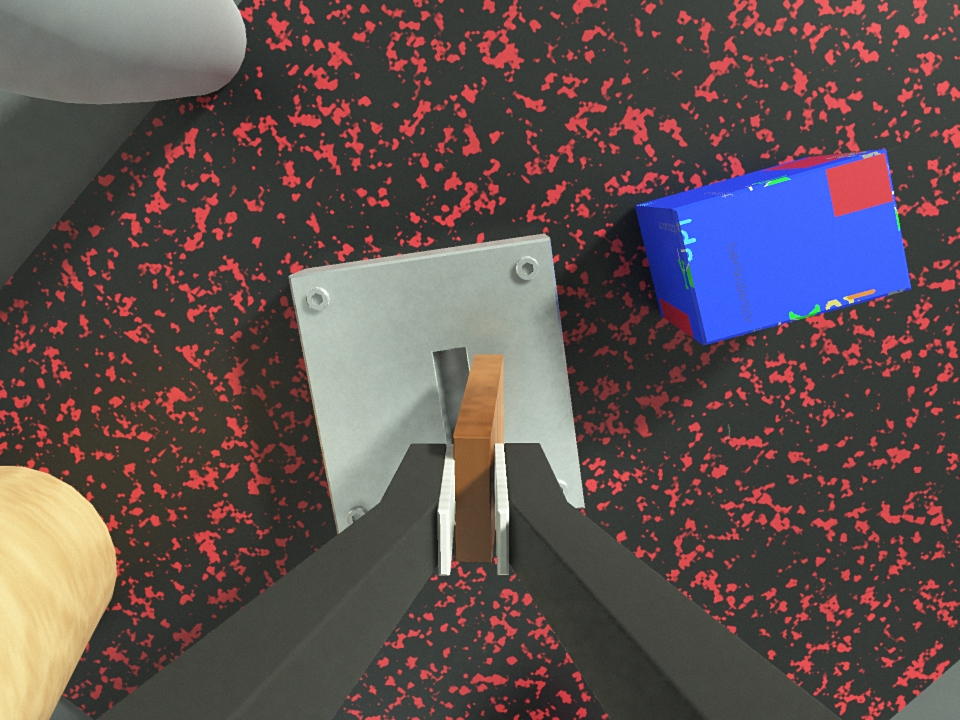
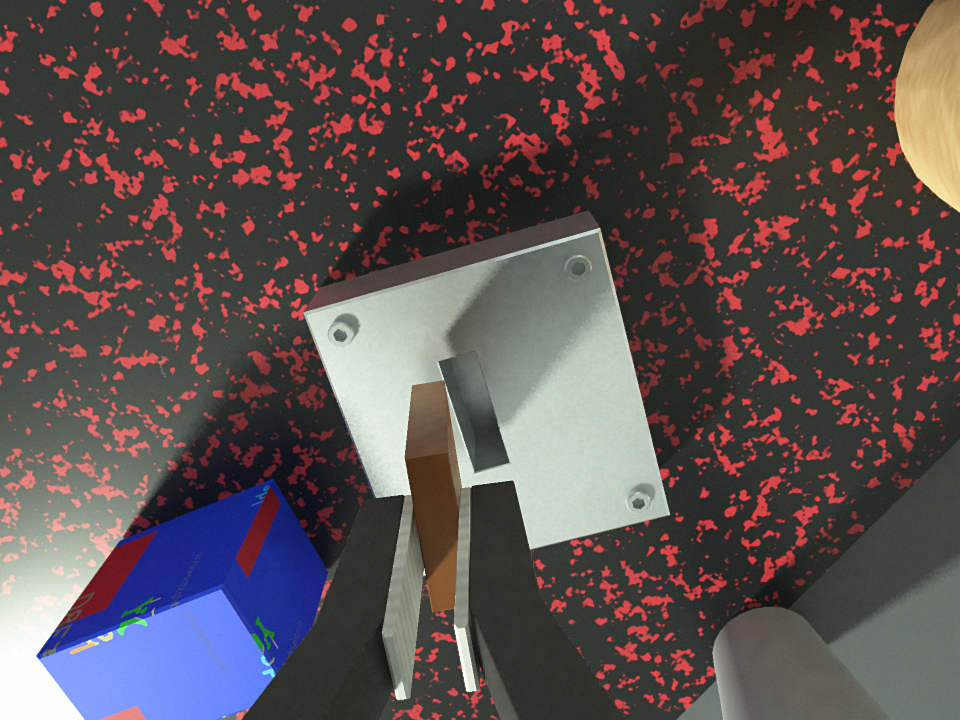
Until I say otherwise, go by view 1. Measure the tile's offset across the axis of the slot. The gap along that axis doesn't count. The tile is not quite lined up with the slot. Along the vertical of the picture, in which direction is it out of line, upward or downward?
Upward

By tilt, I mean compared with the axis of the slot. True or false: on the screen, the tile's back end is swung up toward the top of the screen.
False

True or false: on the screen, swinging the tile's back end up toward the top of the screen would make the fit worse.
False

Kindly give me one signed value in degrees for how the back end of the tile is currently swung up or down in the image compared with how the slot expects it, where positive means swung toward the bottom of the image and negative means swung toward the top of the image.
+8°

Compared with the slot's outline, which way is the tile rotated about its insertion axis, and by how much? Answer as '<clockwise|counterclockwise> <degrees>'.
clockwise 8

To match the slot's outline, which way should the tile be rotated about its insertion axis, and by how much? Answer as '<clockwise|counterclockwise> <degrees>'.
counterclockwise 8

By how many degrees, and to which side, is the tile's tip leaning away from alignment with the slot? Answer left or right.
4 degrees, right

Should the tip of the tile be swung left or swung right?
It should be swung left.

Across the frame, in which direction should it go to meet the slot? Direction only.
left

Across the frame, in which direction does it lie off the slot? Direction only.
right

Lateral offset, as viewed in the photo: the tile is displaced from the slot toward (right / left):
Right
